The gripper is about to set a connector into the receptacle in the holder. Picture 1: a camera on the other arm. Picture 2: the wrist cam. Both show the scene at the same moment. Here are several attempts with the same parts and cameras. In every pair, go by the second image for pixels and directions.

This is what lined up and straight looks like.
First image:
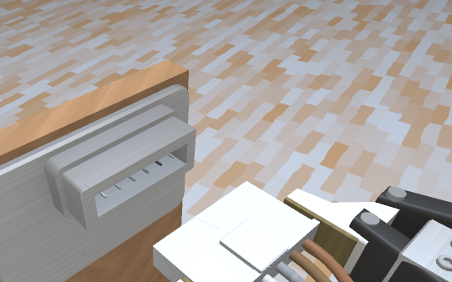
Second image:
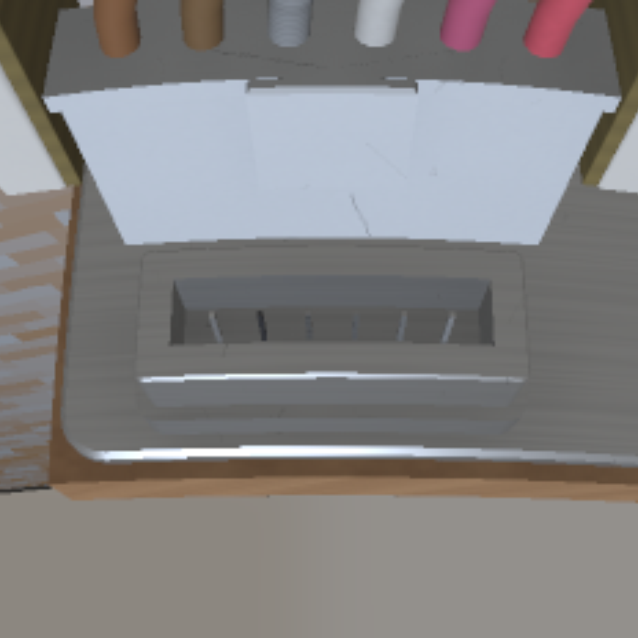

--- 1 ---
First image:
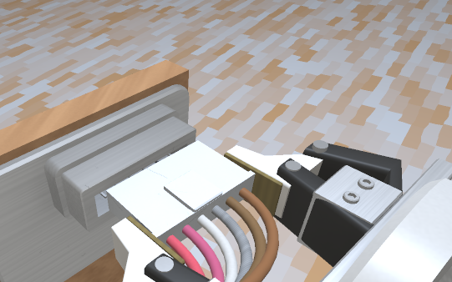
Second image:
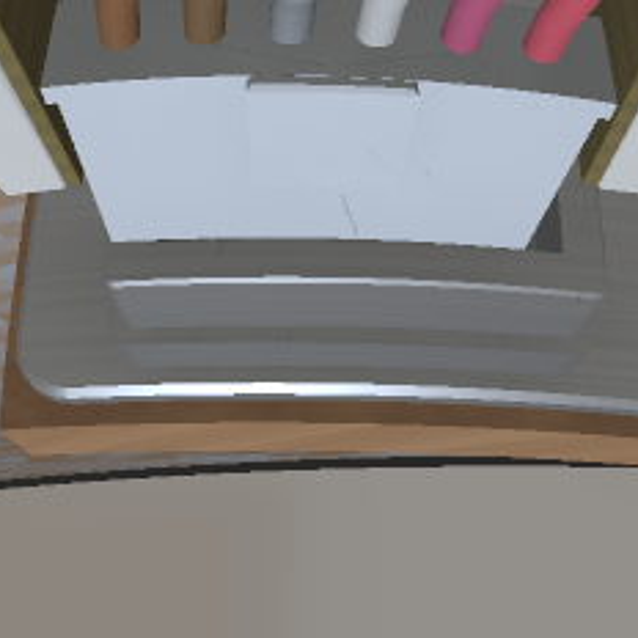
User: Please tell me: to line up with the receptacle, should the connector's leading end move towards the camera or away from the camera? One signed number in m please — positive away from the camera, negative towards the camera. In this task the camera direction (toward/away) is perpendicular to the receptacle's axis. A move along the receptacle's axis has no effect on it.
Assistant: 0.0010
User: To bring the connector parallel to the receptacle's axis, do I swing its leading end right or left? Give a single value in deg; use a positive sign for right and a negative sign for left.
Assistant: 2
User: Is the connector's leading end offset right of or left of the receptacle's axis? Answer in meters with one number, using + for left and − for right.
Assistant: 0.0037
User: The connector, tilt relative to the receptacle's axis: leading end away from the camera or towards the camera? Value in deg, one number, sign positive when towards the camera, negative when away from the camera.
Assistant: 0
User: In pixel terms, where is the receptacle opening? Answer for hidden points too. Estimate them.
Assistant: (358, 200)
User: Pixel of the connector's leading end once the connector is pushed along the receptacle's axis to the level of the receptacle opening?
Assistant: (319, 206)
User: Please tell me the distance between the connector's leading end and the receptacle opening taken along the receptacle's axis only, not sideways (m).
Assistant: 0.0009 m

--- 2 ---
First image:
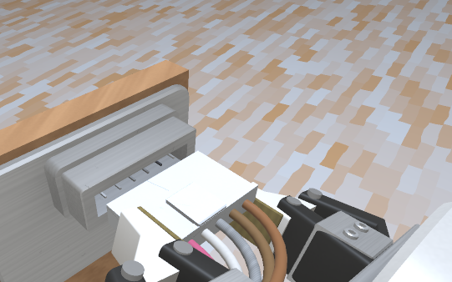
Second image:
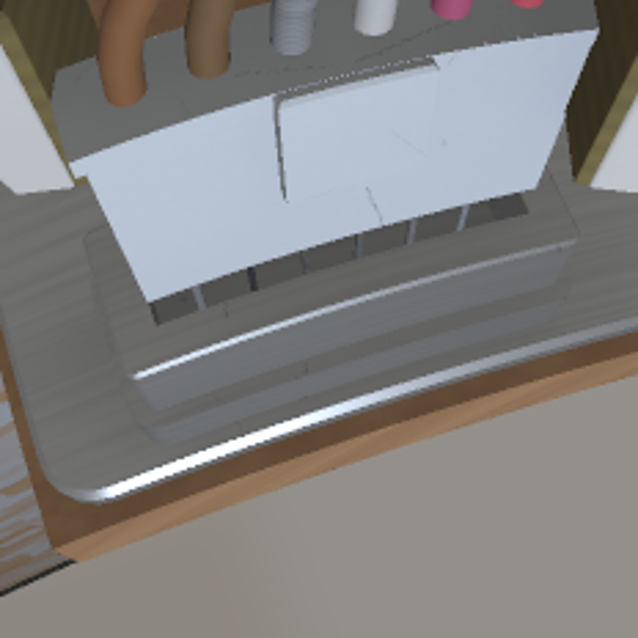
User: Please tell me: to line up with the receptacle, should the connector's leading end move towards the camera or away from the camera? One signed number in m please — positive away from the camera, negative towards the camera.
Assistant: 0.0003
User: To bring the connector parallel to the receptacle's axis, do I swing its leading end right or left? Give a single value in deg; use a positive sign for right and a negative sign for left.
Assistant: 0
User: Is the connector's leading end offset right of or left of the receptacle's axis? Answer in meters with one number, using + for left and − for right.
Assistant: 0.0000
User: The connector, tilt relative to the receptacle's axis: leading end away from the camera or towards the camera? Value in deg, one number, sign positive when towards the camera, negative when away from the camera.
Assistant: 1
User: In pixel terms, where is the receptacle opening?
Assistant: (332, 224)
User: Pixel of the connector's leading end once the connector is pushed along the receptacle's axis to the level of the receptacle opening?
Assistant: (332, 227)
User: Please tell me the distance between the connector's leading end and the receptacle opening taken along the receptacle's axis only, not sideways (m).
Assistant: 0.0049 m

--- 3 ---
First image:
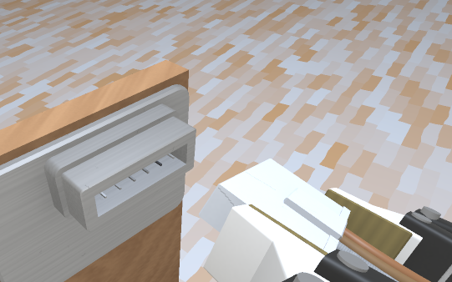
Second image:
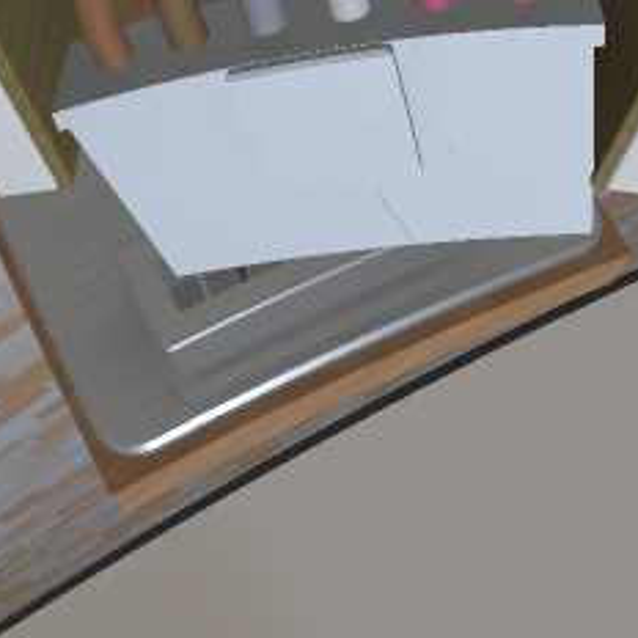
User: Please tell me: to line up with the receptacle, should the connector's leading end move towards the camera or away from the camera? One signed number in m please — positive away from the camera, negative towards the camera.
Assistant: 0.0191
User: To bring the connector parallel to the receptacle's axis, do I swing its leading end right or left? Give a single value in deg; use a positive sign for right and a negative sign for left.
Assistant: -13
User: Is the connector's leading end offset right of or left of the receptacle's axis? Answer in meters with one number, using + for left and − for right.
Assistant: -0.0090
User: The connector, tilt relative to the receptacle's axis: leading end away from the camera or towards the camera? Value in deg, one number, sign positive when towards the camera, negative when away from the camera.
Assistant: 9
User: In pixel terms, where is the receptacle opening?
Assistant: (296, 225)
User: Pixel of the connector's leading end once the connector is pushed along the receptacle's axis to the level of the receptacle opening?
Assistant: (363, 349)
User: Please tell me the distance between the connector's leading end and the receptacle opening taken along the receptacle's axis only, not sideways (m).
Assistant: 0.0358 m
